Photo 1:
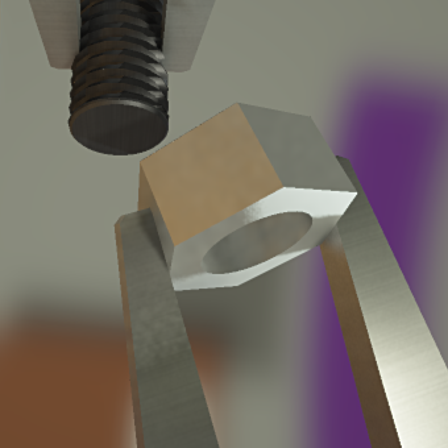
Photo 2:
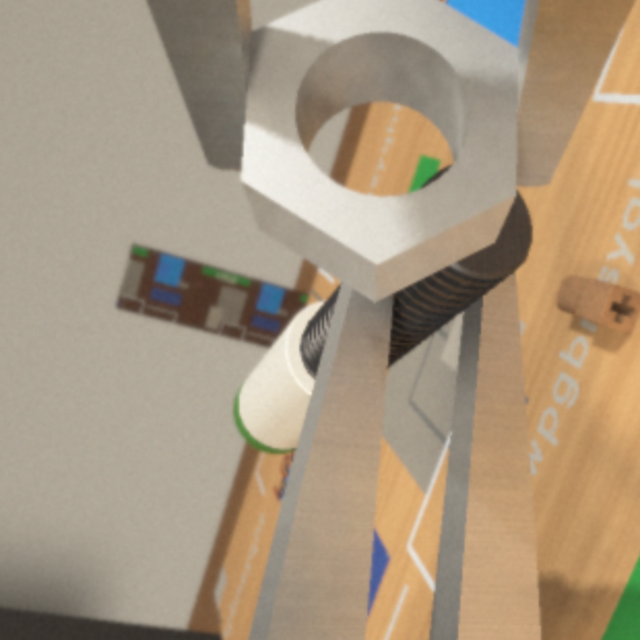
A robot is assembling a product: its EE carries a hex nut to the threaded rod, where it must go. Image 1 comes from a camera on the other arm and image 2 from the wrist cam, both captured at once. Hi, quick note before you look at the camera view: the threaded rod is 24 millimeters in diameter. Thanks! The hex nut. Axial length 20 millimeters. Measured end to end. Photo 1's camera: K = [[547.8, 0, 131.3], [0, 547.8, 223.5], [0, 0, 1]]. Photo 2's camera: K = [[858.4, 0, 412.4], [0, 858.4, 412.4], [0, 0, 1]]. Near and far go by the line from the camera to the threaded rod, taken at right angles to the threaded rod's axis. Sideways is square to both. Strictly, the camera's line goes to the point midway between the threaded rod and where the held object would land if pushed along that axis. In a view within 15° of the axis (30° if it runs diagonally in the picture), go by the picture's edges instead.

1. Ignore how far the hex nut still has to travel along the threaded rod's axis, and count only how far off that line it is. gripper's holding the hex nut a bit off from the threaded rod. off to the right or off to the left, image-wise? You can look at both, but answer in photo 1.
to the right
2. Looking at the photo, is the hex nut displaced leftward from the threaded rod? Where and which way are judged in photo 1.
No
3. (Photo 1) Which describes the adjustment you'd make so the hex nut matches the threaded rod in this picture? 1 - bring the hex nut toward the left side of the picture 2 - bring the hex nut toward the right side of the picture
1
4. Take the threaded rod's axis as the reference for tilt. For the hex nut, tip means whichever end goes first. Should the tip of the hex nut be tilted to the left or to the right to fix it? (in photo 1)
The tip should be tilted to the right.
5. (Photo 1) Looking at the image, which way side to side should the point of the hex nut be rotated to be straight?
Right
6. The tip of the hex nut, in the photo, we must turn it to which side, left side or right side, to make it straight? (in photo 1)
right
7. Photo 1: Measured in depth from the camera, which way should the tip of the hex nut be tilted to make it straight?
Toward the camera
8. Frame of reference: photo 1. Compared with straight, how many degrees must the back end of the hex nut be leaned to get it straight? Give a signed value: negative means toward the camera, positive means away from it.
+4°
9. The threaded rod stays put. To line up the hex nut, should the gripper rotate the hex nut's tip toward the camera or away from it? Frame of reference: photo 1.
Rotate the tip 4° toward the camera.
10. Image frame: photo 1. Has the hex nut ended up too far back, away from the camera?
Yes
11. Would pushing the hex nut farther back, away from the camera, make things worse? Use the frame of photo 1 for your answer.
Yes
